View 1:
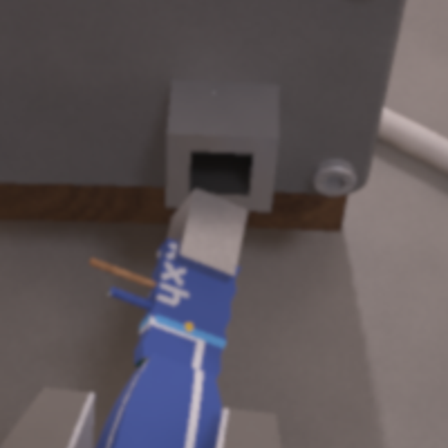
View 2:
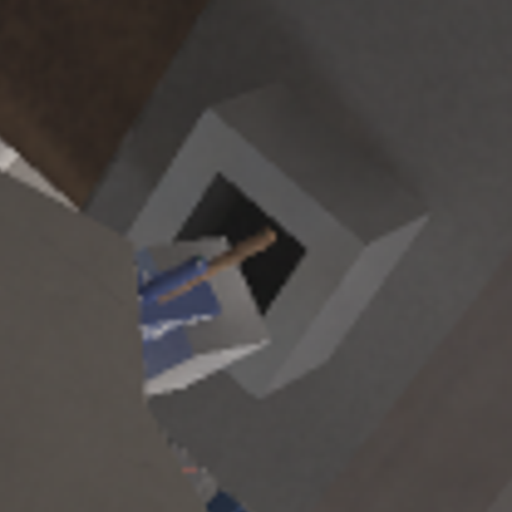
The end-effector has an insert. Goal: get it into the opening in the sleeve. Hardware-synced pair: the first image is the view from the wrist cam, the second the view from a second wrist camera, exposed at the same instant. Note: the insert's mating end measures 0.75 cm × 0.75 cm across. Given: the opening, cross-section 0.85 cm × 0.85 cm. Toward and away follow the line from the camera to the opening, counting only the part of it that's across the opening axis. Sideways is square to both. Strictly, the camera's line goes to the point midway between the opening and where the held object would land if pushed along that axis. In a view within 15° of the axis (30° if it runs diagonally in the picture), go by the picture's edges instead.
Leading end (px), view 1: (209,211)
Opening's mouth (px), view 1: (220,173)
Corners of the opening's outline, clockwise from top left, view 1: (190,150), (253,153), (249,195), (188,193)
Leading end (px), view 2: (206,312)
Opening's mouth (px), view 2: (233,255)
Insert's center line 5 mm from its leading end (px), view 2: (168,318)
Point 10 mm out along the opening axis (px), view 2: (159,289)
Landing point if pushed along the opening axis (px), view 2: (279,276)
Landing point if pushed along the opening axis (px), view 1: (212,155)

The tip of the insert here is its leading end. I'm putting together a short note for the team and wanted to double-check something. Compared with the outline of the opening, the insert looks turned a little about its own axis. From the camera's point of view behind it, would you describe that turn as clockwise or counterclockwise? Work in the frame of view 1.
Clockwise

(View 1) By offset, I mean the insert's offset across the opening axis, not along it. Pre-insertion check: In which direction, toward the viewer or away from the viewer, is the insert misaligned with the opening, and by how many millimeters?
Toward the viewer, 4 mm

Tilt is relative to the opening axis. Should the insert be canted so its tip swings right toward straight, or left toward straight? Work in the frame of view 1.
Left

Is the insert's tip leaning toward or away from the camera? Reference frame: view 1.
It's leaning toward the camera.

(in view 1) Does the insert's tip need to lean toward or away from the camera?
It needs to lean away from the camera.

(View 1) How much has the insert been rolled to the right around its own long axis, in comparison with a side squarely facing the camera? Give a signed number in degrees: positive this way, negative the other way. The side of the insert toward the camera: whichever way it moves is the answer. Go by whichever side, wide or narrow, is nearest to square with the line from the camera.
17

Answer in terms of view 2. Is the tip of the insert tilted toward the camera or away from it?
away

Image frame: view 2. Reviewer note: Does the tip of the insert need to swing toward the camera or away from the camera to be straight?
The tip needs to swing 5° toward the camera.

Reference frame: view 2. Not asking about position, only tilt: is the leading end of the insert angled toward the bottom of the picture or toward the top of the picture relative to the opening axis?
Down
